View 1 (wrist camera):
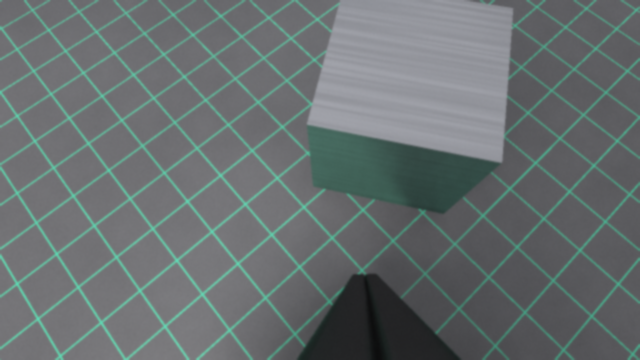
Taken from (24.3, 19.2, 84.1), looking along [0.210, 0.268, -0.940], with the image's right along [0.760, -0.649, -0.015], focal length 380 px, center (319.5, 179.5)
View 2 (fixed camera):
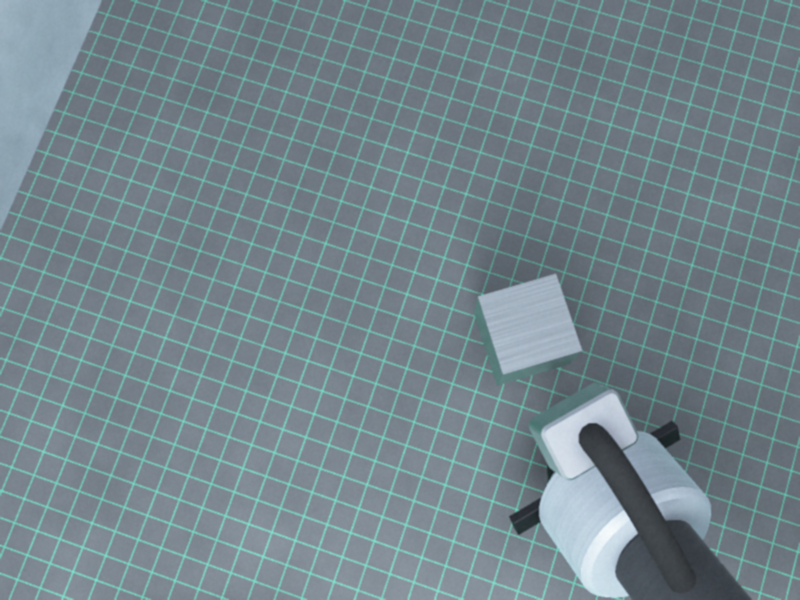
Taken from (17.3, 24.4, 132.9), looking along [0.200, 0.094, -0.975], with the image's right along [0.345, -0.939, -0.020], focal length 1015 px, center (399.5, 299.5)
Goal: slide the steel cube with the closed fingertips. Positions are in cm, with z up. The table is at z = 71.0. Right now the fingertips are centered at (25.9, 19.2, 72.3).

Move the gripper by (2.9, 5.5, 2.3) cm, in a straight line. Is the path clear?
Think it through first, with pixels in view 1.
Path of the gripper's tip: (364, 281) to (316, 65)
Height above the table: 1.3 cm to 3.6 cm
After 3.4 cm, a finger hits the steel cube at (351, 162).
Answer: No

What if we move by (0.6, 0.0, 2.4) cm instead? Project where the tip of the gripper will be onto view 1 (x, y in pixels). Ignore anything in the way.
(390, 256)
